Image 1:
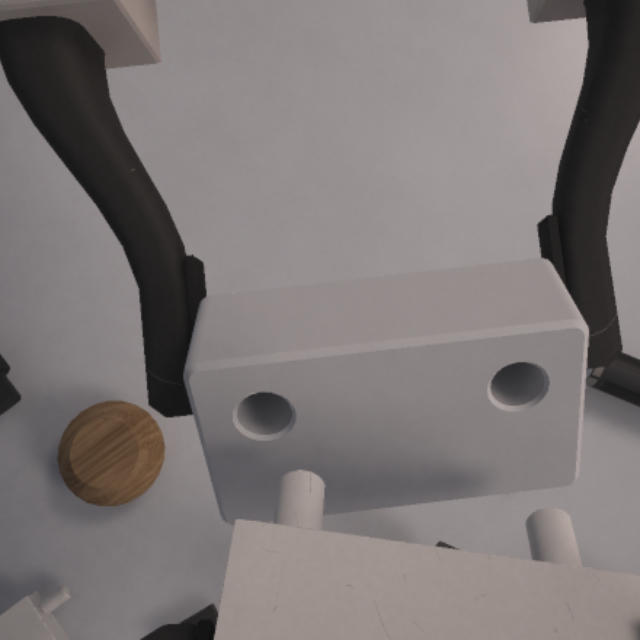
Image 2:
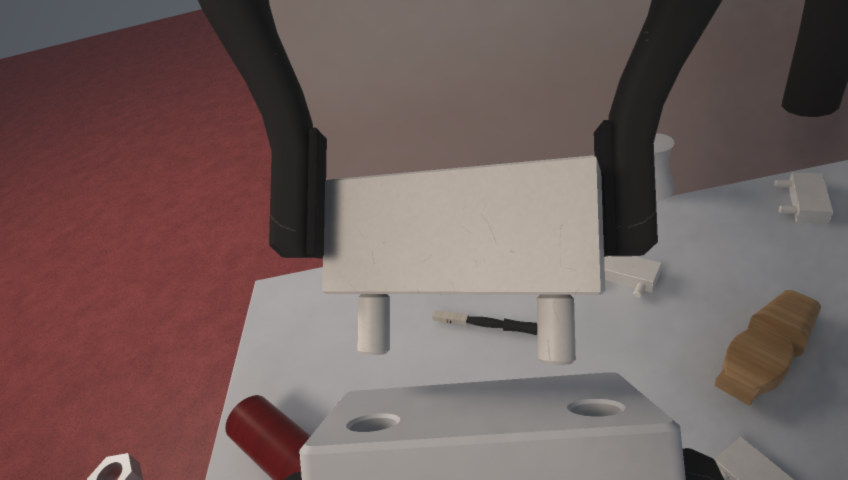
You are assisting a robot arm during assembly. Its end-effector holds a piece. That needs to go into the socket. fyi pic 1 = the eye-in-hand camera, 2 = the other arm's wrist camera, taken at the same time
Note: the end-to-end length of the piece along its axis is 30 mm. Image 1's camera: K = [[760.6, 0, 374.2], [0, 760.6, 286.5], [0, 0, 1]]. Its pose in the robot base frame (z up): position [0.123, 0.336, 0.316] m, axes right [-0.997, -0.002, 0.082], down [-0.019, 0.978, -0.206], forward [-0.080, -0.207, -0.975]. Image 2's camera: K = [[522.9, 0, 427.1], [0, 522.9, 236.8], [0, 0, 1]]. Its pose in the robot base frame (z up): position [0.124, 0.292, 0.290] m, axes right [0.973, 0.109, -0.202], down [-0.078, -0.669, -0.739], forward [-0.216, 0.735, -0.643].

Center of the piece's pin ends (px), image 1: [427, 500]
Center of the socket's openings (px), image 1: [391, 401]
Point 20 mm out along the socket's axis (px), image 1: [410, 528]
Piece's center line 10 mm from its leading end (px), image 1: [431, 572]
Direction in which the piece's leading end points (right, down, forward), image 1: [0.00, -0.58, 0.81]
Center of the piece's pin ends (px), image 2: [459, 357]
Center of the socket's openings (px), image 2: [482, 414]
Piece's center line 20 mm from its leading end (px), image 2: [458, 236]
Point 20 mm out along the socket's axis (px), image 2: [469, 273]
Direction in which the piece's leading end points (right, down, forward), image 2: [0.00, 1.00, -0.10]
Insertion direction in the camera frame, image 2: [0.09, 1.00, -0.02]
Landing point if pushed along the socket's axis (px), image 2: [462, 393]
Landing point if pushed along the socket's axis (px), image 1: [421, 467]
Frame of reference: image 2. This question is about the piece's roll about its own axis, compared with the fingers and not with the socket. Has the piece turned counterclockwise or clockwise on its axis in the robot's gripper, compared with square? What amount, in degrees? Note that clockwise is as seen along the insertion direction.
17° clockwise
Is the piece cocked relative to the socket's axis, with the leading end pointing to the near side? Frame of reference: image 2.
Yes
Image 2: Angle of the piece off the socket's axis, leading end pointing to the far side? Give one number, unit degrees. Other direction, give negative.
-5
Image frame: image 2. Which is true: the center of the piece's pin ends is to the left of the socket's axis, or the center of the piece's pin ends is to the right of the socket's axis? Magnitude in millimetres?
2.8 mm left
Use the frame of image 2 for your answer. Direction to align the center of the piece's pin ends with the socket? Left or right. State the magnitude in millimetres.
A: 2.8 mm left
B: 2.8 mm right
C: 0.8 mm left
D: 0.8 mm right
B
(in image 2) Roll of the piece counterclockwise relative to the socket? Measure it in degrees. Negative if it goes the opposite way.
-17
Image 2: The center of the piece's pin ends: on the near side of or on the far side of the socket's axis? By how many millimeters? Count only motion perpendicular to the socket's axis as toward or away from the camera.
11.5 mm to the far side
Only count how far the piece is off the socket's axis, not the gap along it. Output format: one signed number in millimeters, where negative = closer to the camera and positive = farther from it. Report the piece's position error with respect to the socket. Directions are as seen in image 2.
11.5
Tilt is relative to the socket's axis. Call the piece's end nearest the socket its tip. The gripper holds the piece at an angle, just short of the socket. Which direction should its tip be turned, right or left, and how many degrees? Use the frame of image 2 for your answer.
Right, 5 degrees
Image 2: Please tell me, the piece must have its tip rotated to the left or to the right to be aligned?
To the right.
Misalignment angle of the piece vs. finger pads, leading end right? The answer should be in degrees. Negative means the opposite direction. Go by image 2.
0
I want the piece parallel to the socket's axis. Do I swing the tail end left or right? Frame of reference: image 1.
Right
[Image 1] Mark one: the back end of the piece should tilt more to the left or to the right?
right
